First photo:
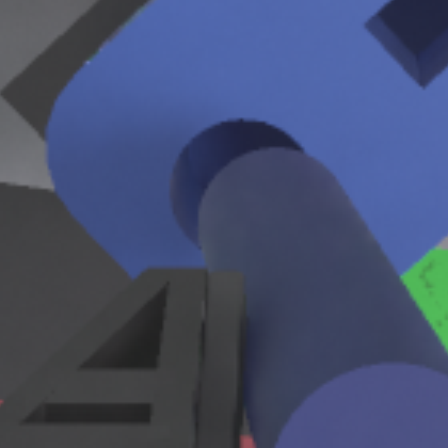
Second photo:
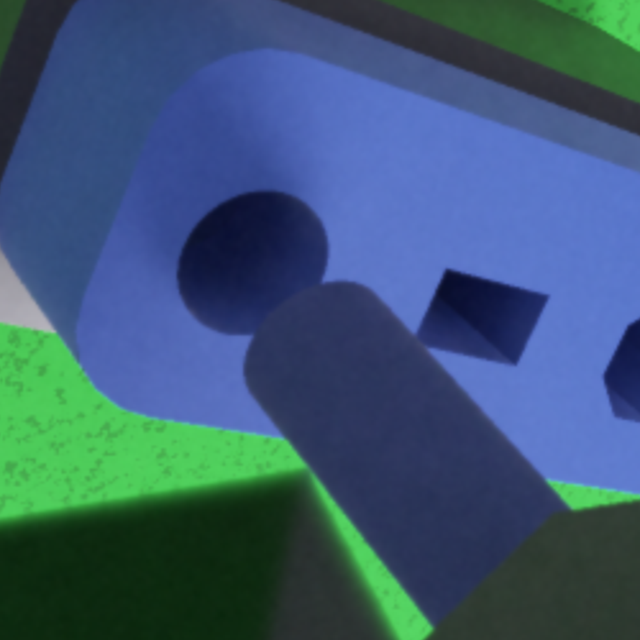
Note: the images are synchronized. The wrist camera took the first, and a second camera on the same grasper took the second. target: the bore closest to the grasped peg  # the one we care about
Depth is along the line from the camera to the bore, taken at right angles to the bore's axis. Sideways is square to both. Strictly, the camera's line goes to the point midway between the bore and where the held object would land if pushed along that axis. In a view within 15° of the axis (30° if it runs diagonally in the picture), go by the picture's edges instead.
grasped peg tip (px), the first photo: (274, 222)
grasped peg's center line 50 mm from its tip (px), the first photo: (372, 444)
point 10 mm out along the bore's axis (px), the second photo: (304, 316)
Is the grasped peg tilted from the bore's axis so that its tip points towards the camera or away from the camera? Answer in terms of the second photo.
towards
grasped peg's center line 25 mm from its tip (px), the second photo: (481, 542)
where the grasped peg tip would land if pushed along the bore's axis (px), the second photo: (267, 294)
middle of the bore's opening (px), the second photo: (254, 264)
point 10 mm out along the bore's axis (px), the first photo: (235, 219)
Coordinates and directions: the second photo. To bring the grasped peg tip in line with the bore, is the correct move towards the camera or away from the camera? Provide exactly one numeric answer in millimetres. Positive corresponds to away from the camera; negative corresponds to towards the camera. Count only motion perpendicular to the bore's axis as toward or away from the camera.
-3.1
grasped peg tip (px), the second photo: (317, 347)
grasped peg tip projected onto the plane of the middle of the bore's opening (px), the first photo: (279, 193)
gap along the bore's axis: 10.1 mm
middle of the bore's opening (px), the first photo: (243, 191)
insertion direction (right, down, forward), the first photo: [0.00, -0.14, 0.99]
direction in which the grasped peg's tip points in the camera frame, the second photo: [-0.59, -0.57, 0.57]
